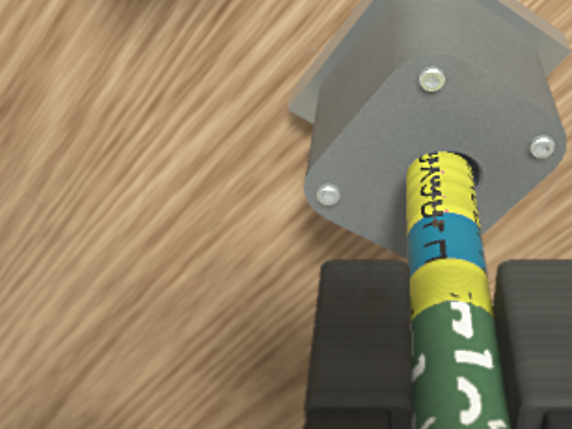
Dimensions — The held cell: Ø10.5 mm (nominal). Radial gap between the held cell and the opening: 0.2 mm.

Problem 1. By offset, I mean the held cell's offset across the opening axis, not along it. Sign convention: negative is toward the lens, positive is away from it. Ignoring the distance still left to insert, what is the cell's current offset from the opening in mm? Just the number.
-7.5
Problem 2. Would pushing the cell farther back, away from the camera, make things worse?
No
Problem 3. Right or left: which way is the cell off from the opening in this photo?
It's off to the left.
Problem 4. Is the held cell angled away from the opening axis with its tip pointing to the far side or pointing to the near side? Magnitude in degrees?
0.2 degrees to the far side
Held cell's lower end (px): (439, 176)
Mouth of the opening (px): (448, 178)
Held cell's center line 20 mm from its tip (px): (447, 277)
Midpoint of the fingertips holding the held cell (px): (450, 306)
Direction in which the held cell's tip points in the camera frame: [0.00, -0.53, 0.85]
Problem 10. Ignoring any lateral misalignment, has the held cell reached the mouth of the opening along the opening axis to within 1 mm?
No
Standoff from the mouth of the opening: 7.6 mm
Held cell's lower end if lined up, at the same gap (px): (451, 210)
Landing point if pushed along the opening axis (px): (436, 145)
